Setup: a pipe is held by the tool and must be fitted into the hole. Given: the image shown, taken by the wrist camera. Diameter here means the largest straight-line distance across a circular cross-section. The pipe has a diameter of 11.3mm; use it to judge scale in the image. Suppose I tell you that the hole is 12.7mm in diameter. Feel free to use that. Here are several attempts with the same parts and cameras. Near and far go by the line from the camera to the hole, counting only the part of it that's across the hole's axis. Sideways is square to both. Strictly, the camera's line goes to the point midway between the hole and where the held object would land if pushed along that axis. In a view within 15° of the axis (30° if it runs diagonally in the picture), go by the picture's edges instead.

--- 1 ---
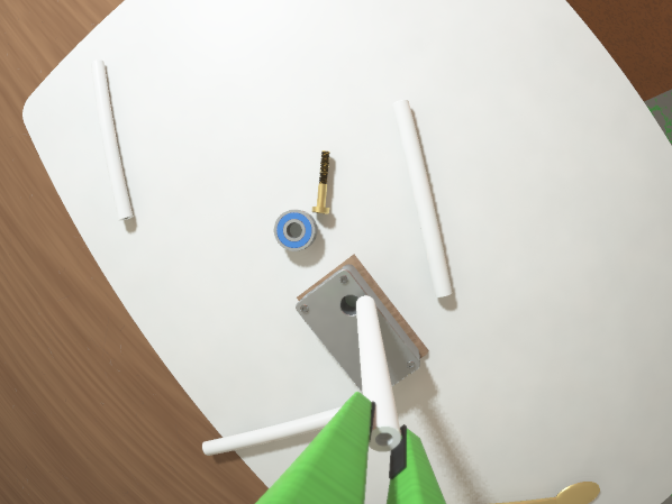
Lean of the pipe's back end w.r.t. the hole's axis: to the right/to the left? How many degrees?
Right, 7 degrees
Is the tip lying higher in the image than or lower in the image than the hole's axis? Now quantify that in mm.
Higher, 2.2 mm
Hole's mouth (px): [350, 305]
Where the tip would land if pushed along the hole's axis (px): [366, 302]

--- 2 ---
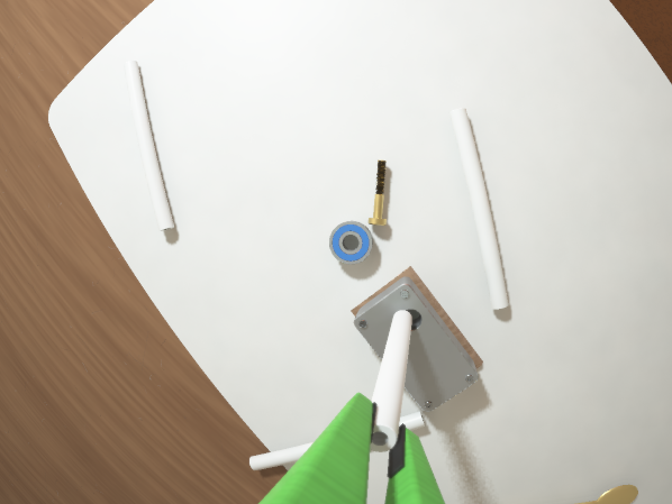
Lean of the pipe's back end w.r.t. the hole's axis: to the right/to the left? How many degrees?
Left, 2 degrees
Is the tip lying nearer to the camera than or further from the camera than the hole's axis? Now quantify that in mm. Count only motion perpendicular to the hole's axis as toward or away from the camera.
Nearer, 0.7 mm
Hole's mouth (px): [410, 320]
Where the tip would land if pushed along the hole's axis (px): [402, 318]

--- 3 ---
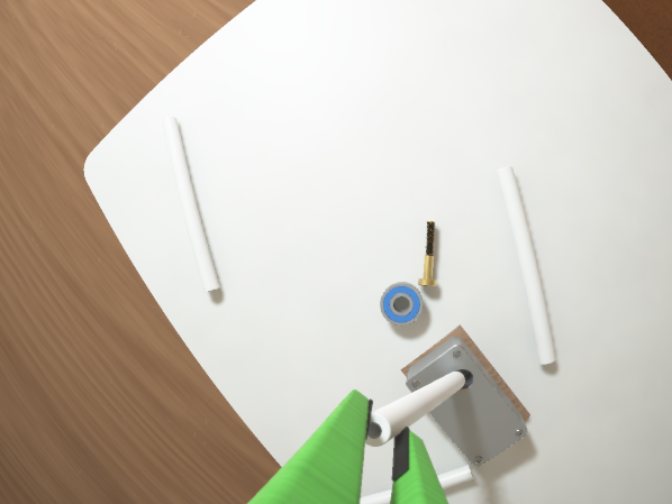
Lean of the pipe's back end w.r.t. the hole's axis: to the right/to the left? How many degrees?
Left, 12 degrees
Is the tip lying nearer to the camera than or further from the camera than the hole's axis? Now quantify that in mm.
Nearer, 1.7 mm
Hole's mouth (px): [462, 379]
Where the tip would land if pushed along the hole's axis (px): [455, 378]

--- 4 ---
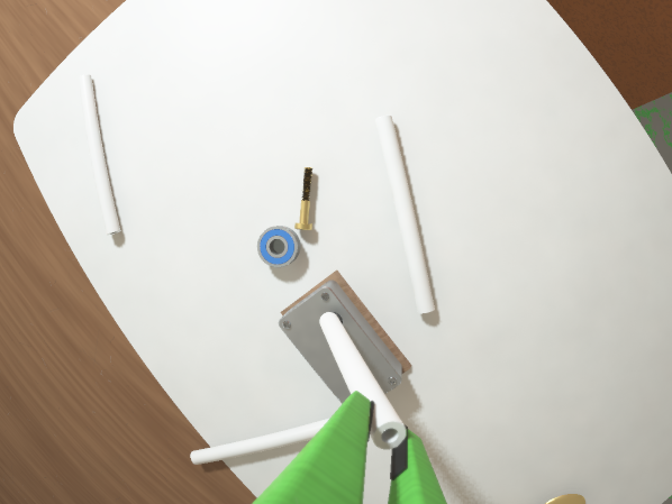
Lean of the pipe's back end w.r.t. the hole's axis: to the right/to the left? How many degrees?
Right, 16 degrees
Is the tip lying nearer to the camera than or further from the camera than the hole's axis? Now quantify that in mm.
Nearer, 2.7 mm
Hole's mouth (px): [332, 322]
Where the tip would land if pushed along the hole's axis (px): [331, 317]

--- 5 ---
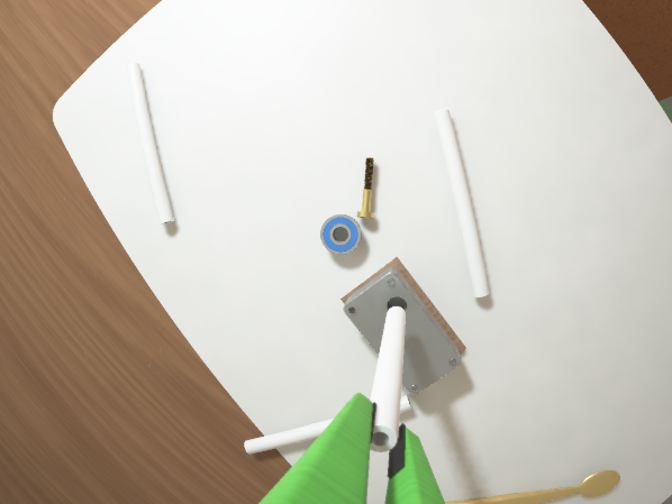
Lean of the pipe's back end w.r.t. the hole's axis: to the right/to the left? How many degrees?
Left, 1 degree
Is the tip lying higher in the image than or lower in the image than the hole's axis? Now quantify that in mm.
Lower, 0.4 mm
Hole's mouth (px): [396, 306]
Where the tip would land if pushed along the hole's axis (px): [396, 307]

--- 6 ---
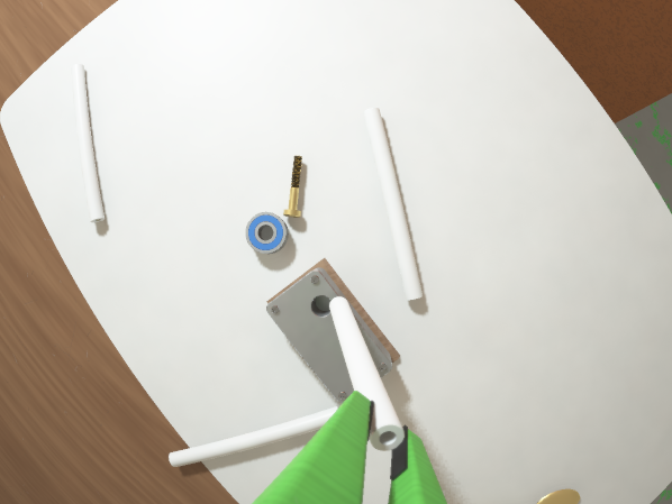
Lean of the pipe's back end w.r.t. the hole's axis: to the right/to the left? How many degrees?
Right, 10 degrees
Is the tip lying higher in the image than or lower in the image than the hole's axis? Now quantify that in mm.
Higher, 1.4 mm
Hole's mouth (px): [321, 306]
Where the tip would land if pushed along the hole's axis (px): [339, 304]

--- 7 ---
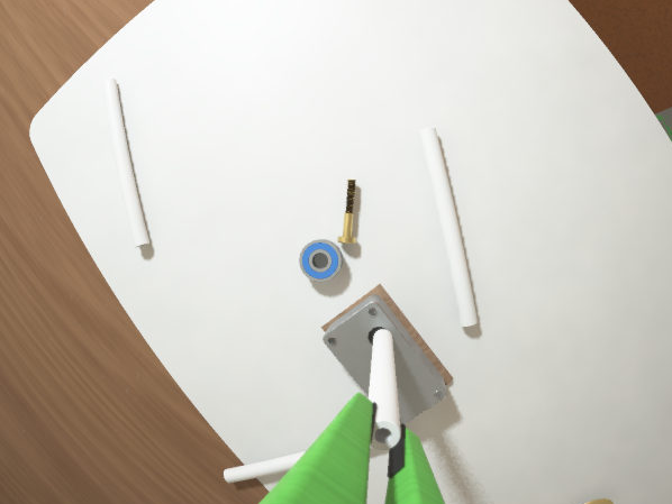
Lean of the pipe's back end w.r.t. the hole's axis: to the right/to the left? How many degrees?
Right, 2 degrees
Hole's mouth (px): [378, 337]
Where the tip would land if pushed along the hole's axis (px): [383, 337]

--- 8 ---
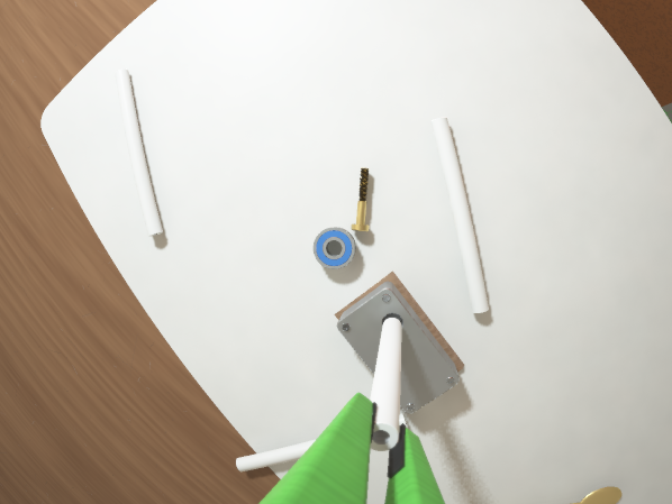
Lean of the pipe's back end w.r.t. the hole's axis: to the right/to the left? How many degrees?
0 degrees
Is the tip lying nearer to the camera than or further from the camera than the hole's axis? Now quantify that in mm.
0.0 mm
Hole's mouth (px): [392, 323]
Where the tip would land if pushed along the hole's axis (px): [392, 323]
